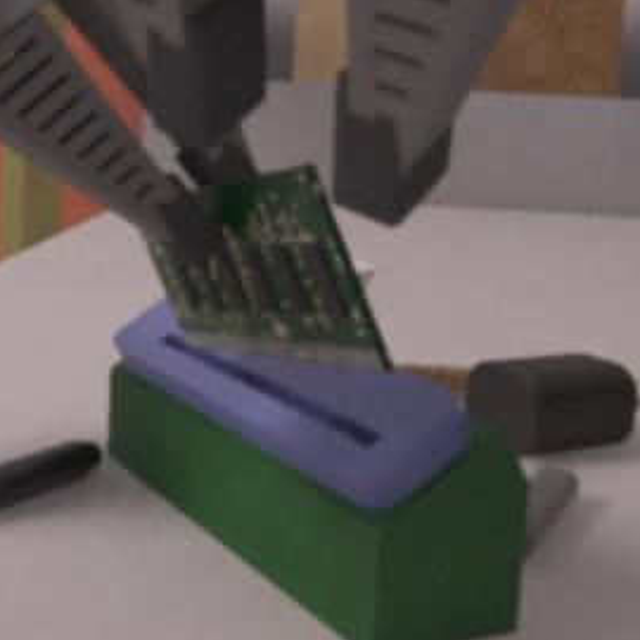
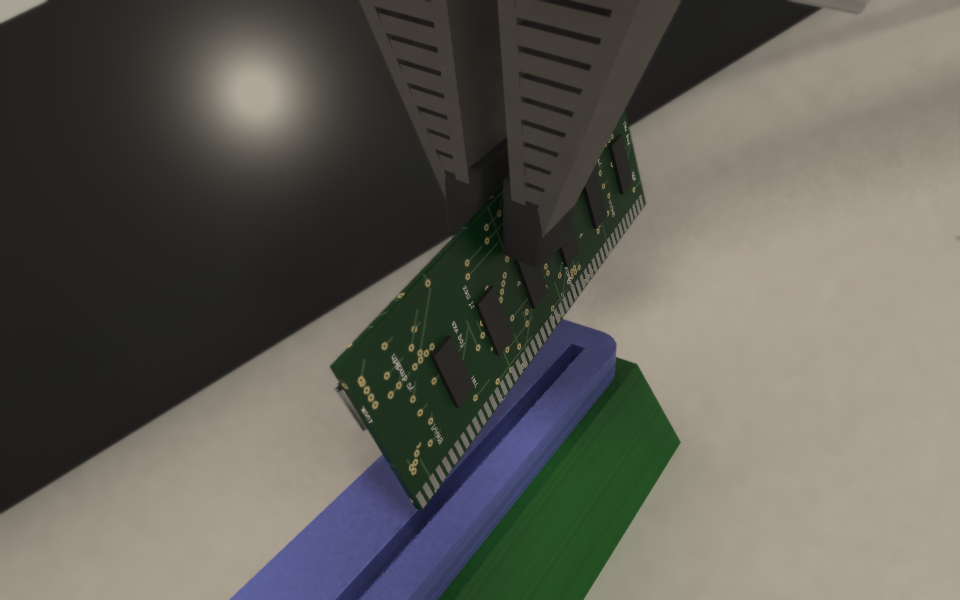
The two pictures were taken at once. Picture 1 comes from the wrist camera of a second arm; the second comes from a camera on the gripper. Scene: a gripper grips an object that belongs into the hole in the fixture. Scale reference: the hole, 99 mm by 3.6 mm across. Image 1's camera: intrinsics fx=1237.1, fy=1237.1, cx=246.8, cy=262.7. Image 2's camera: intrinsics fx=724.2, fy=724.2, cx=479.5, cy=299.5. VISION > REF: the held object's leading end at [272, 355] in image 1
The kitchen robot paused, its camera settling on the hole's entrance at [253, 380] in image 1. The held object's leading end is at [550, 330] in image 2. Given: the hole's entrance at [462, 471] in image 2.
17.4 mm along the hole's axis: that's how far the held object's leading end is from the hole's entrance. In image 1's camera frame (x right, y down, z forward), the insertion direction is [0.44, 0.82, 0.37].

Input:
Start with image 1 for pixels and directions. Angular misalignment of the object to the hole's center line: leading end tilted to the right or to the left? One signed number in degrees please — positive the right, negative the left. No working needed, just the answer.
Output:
-7

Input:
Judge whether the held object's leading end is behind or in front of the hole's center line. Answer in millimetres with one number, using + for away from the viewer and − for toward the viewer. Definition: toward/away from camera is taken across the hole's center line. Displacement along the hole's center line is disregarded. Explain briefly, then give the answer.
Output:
Image 1: leading end at [272, 355], hole at [253, 380]
Image 2: leading end at [550, 330], hole at [462, 471]
Let g be the gap along the axis, d the offset away from image 1's camera, and s the offset to the right in image 1
s ≈ 5.8 mm
In image 1 it looks 2.3 mm out along the axis: 0.89 g + 0.45 d - 0.01 s = 2.3
In image 2 it looks 22.0 mm across the axis (right is positive): -0.84 d - 0.54 s = 22.0
Solving: g = 17.8 mm, d = -29.9 mm
So: -29.9

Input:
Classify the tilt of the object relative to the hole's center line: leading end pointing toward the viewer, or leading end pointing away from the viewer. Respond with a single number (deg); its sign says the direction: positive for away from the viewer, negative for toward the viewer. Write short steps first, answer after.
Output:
If it were straight, the object would be seen about 64° from end-on
It's seen about 78° from end-on
Its rear end leans 78 - 64 = 14° away from the viewer, so its leading end points toward the viewer
So: -14

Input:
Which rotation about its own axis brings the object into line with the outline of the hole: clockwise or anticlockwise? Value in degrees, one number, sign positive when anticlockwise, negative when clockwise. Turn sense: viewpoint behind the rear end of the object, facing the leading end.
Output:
1

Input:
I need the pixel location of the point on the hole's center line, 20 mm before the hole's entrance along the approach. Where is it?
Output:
[213, 307]

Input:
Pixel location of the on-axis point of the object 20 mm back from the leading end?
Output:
[233, 261]

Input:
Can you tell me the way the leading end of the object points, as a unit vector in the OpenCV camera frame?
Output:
[0.37, 0.92, 0.13]

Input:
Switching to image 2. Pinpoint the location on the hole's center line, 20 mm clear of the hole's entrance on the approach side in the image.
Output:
[454, 395]

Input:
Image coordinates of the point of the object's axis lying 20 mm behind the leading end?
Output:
[524, 256]

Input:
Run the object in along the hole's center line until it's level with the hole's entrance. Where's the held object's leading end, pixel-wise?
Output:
[551, 392]

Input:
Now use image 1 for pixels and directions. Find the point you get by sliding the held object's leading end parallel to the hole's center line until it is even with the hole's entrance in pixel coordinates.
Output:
[310, 424]
